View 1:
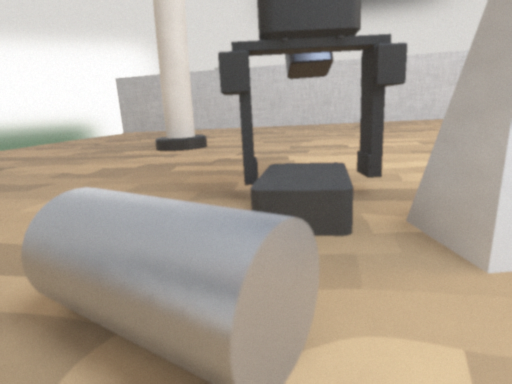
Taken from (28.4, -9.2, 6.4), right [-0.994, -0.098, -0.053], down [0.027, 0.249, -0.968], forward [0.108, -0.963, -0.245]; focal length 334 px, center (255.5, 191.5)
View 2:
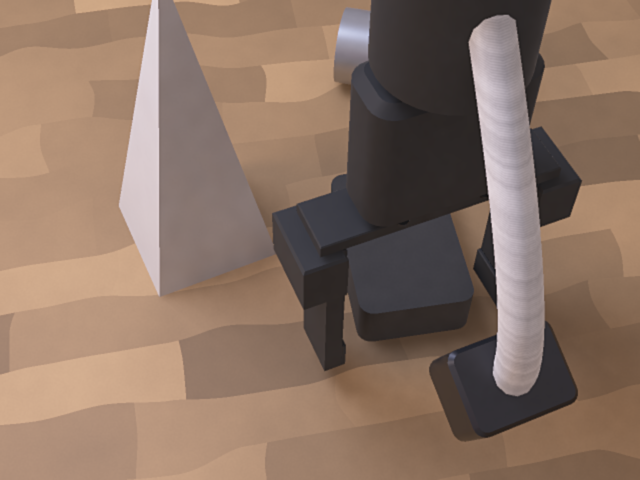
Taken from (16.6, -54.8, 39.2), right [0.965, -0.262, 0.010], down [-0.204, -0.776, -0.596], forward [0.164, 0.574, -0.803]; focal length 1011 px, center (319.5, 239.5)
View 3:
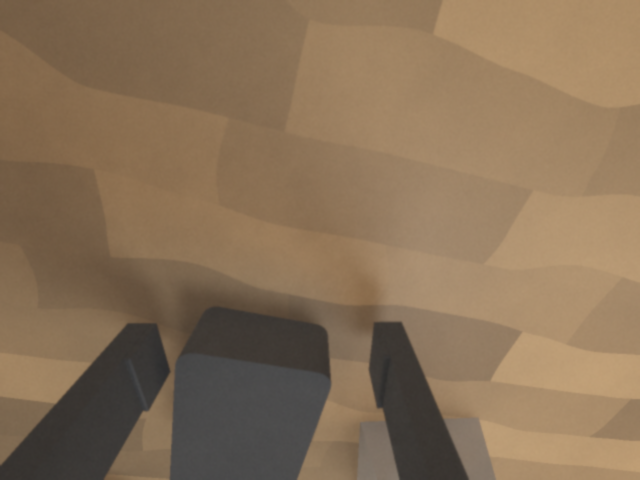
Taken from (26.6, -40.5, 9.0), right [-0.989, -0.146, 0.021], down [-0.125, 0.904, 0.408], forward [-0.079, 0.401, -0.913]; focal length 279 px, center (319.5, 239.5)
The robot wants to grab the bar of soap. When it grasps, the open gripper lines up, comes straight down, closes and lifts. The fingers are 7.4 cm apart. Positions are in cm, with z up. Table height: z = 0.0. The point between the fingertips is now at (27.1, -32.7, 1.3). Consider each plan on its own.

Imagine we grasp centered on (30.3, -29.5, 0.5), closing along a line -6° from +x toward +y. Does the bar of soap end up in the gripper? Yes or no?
No

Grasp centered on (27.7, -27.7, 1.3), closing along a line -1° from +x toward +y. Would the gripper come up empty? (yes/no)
no

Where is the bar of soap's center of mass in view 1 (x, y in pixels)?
(304, 192)

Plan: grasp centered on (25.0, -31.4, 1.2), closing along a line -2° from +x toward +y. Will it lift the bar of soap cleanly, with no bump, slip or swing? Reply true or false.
false

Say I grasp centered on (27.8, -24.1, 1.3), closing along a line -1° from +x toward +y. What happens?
A finger catches its edge, and pushes it aside.

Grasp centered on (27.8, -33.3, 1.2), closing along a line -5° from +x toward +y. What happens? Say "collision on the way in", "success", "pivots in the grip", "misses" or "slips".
success

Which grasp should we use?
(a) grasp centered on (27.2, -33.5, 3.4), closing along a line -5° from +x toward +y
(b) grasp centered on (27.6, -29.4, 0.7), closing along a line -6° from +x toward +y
(b)

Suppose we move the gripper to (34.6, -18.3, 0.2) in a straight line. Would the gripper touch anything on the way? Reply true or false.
true

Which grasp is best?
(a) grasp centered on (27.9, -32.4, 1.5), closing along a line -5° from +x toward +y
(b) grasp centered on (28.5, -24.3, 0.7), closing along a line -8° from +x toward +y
(a)

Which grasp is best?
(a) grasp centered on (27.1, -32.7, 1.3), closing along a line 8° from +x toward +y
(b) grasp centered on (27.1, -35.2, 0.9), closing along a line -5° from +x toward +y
(a)

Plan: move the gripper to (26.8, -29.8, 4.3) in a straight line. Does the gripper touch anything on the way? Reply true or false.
false

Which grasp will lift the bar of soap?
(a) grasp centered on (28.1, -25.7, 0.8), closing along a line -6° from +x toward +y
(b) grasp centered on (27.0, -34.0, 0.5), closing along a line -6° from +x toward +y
(a)

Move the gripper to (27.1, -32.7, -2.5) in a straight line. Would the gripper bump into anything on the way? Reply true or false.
true
